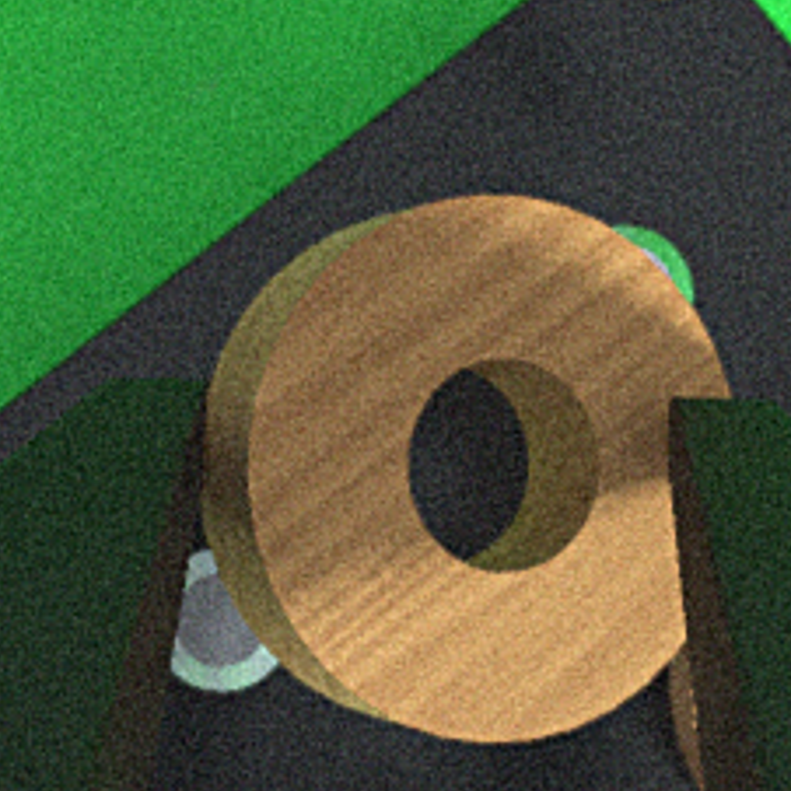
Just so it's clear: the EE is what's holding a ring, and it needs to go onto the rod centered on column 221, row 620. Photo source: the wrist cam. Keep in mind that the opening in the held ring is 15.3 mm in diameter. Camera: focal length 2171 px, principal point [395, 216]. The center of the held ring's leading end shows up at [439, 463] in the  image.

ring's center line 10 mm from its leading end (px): [495, 464]
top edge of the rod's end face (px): [222, 572]
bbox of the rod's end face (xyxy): [174, 572, 268, 667]
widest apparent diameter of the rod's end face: 95 px
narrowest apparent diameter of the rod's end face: 92 px
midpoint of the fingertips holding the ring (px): [439, 412]
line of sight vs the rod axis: 3°

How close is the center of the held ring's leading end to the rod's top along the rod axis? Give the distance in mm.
Can't tell exactly when looking along the axis: probably 4 to 23 mm. A side view would settle it.
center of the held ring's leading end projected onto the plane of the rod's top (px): [431, 468]

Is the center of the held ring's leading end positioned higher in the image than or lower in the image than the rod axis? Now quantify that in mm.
higher, 12.1 mm

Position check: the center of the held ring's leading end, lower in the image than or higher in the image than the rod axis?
higher

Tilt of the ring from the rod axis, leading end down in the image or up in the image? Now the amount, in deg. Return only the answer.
up, 2°

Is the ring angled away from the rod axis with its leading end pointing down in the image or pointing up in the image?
up
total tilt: 20°
